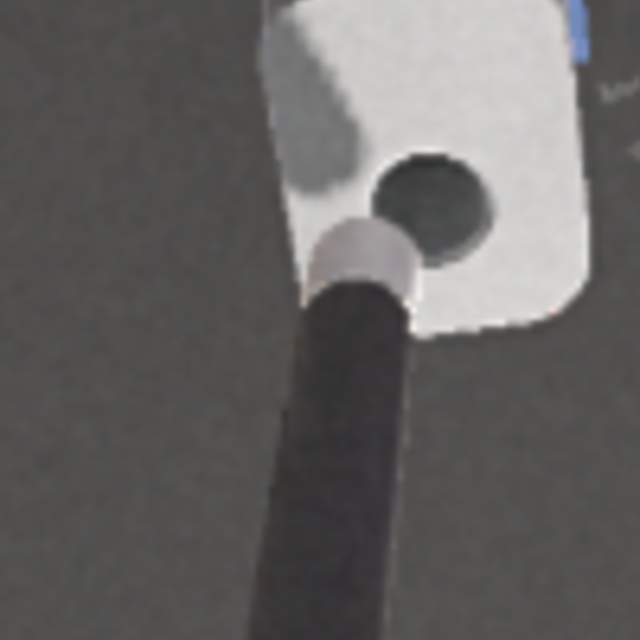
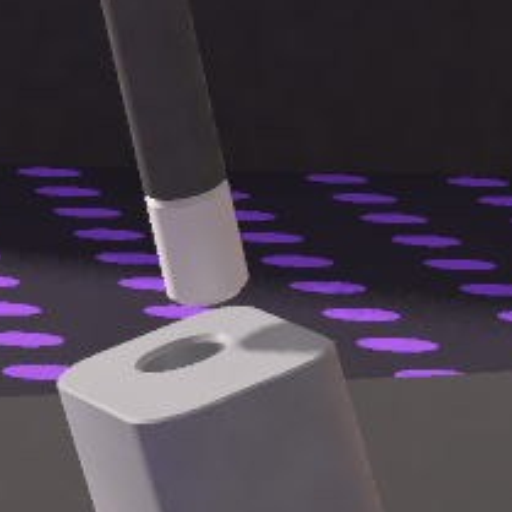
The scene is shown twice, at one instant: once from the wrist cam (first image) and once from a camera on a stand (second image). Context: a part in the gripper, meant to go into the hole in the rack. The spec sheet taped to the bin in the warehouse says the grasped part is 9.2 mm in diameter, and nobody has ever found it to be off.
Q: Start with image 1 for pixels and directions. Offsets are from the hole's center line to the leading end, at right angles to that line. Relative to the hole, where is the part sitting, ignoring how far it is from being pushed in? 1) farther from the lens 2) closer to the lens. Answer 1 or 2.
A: 1

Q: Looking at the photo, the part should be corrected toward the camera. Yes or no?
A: Yes

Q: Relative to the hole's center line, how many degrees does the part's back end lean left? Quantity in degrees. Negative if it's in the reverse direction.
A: 2.3

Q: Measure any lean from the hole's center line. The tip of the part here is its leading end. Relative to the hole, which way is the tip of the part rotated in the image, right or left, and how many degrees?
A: Right, 2.3 degrees

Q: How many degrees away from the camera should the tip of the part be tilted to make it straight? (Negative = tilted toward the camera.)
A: -7.6°
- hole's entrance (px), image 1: (428, 209)
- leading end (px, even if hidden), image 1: (364, 265)
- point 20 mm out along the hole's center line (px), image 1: (429, 338)
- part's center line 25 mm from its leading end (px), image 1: (347, 396)
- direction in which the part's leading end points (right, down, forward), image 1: [0.08, -0.56, 0.82]
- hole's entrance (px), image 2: (182, 352)
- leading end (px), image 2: (209, 292)
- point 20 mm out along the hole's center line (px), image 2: (132, 184)
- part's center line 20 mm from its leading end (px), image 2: (173, 128)
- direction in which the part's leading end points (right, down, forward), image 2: [0.18, 0.92, 0.34]
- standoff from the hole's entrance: 4.8 mm
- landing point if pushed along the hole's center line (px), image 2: (221, 332)
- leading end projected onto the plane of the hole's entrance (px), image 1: (365, 235)

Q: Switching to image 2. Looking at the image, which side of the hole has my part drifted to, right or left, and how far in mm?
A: Right, 4.7 mm

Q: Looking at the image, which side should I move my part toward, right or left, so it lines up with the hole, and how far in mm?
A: Left, 4.7 mm
